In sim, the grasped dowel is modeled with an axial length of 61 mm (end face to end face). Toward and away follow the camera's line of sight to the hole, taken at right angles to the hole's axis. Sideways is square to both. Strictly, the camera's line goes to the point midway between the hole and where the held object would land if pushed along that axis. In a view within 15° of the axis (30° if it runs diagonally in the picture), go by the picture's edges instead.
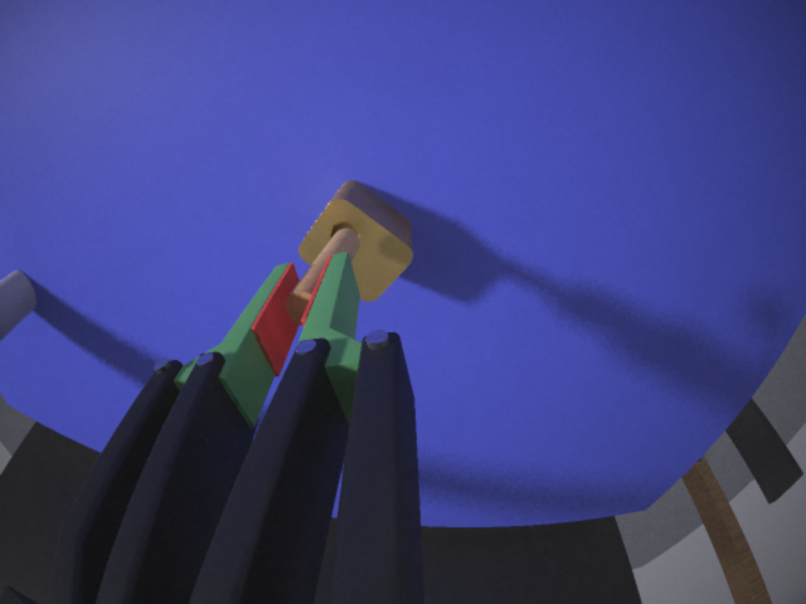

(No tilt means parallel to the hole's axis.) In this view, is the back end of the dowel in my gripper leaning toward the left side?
Yes
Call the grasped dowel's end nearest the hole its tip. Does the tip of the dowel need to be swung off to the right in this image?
No.
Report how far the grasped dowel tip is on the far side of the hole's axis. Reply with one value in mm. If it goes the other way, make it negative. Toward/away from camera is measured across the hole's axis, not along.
-4.2
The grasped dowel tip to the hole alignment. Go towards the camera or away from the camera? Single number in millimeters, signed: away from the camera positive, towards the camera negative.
+4.2
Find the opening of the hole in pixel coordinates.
(344,236)
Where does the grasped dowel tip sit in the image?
(346,241)
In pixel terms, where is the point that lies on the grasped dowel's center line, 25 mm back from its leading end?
(332,263)
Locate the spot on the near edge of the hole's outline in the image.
(348,224)
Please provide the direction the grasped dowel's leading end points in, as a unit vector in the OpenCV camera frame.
[0.09, -0.50, 0.86]
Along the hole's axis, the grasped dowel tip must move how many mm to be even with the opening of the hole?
14.0 mm
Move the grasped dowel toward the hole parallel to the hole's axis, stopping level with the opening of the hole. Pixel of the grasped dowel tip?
(350,231)
